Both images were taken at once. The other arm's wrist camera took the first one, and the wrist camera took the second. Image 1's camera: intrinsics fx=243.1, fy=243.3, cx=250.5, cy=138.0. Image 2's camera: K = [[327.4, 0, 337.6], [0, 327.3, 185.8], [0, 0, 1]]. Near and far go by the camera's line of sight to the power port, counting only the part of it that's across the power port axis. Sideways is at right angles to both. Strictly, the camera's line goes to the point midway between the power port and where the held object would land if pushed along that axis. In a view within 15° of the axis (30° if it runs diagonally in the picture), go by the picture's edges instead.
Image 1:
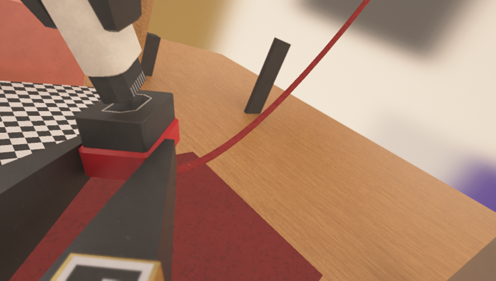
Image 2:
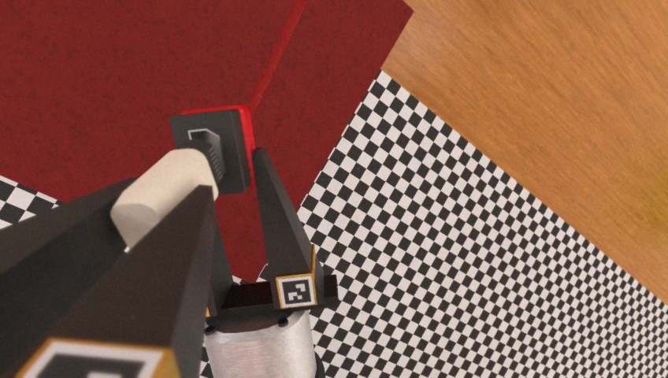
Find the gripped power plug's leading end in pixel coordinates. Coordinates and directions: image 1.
[128, 89]

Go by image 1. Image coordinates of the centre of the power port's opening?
[130, 102]

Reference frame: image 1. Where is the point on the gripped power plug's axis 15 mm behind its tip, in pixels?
[109, 49]

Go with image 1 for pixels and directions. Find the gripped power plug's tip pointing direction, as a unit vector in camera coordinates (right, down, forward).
[0.05, 0.72, 0.70]

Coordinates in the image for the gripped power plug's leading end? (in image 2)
[205, 162]

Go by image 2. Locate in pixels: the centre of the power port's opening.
[208, 155]

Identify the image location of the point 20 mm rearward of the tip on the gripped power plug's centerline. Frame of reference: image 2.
[180, 190]

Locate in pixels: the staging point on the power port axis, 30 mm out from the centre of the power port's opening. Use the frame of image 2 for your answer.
[173, 170]

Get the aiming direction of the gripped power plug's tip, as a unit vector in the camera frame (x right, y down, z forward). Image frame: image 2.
[0.04, -0.51, 0.86]

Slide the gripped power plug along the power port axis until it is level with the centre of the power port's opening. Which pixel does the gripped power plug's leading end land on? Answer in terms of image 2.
[211, 159]

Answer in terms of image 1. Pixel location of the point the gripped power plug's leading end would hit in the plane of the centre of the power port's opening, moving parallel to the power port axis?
[130, 104]

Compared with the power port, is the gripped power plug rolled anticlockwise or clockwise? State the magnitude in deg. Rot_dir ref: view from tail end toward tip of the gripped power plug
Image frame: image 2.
1 degree anticlockwise

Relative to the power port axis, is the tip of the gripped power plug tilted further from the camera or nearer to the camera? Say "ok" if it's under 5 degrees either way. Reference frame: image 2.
Nearer

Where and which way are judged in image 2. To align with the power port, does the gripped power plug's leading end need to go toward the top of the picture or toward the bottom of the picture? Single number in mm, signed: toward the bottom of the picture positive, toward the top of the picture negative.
-2

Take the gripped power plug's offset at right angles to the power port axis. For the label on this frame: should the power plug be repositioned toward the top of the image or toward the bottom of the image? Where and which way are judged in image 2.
Top

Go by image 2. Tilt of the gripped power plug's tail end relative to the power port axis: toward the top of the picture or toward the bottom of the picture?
Down

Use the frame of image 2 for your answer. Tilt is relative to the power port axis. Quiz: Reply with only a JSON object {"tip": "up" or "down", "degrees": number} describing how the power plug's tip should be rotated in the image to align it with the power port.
{"tip": "down", "degrees": 13}

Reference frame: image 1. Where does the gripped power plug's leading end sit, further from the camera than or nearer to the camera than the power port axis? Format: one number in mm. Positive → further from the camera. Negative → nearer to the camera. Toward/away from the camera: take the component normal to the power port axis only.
-2

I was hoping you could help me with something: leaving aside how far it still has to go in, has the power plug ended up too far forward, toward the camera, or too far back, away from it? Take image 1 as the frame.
forward
